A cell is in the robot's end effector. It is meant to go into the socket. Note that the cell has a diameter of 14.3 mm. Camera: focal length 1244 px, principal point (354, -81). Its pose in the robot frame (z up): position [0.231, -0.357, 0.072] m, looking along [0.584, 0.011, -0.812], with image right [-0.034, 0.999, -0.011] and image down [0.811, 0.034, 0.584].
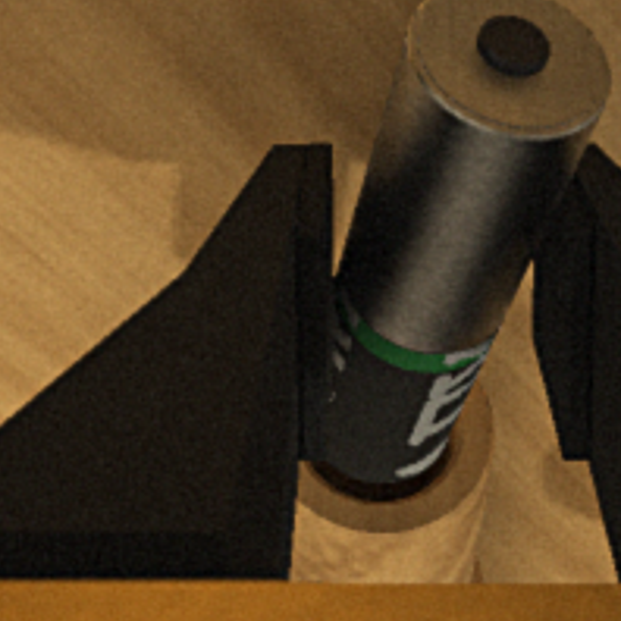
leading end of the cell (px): (375, 409)
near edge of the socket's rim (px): (372, 496)
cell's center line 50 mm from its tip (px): (511, 51)
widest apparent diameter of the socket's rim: 157 px
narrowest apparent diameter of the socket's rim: 142 px
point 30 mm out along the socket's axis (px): (394, 219)
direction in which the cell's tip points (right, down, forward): [-0.17, 0.74, 0.65]
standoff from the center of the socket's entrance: 7.2 mm
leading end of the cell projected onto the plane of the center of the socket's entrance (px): (371, 451)

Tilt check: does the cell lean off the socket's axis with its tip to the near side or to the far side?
far side

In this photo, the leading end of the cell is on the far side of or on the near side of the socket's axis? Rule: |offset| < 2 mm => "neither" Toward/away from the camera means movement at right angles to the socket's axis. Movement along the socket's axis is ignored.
near side

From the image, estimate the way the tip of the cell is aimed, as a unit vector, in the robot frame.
[0.99, -0.14, -0.09]

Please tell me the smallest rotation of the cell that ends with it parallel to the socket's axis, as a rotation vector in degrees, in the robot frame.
[0, -5, 8]

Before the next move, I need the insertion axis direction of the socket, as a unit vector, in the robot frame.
[1.00, 0.00, 0.00]
